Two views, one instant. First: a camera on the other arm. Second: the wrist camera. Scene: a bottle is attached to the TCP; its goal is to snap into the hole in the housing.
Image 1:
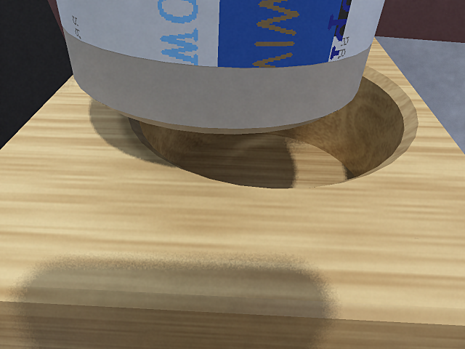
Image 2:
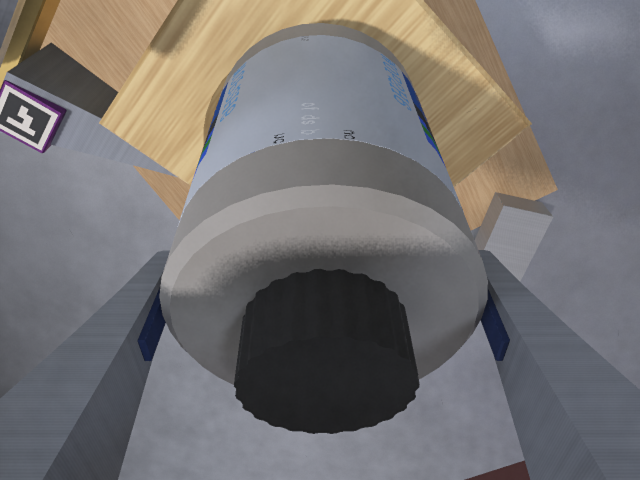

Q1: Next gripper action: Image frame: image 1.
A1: Tilt the bottle's tail end 3° left and 5° closer to the camera, pivoting on its leading end. Move the bottle 0.0108 m right and 0.0050 m farther from the camera. Then push it straight in.
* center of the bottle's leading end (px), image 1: [219, 73]
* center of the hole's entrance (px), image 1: [268, 94]
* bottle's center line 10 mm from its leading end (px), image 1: [221, 20]
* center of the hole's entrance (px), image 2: [307, 150]
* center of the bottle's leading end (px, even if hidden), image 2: [318, 123]
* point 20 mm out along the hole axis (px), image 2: [305, 182]
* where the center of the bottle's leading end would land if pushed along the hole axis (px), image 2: [318, 114]
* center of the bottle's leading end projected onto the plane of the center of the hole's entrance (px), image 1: [220, 104]
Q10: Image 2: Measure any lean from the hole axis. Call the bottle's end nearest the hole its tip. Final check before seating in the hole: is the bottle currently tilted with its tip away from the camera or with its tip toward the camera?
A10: It is tilted with its tip 5° toward the camera.
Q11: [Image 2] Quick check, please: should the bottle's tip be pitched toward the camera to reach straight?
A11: No
